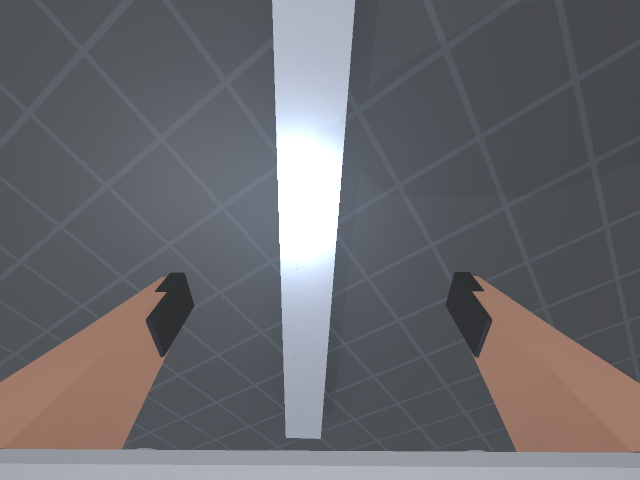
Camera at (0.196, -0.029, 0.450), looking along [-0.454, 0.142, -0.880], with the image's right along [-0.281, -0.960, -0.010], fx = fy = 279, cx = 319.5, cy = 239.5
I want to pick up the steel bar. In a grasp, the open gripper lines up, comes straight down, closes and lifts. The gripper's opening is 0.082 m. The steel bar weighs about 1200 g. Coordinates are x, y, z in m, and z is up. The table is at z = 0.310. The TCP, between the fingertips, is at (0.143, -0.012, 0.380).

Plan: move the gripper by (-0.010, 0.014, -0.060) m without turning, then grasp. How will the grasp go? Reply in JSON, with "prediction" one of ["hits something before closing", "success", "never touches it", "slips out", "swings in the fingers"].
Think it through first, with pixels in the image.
Open fingertips: (223, 237) and (378, 236)
Their height above the table: 0.009 m
Way in: clear.
The fingers overlap it by 0.010 m from their tips.
Width at the pads: 0.027 m
Once gripped, the pads press on it head-on.
Weight: about 1200 g
Center of mass: (307, 294), 0.039 m horizontally from the middle of where it's gripped
That's more twist than the pads can resist.
Answer: {"prediction": "swings in the fingers"}

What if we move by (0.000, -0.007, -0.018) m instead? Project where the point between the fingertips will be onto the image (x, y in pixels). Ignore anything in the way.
(338, 254)

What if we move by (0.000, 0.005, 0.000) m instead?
(303, 292)

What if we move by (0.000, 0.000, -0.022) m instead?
(319, 253)

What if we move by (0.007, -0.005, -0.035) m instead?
(326, 220)

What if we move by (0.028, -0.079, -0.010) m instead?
(577, 118)

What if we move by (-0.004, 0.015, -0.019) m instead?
(284, 275)

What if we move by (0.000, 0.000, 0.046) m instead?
(315, 459)

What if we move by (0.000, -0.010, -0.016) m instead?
(345, 255)
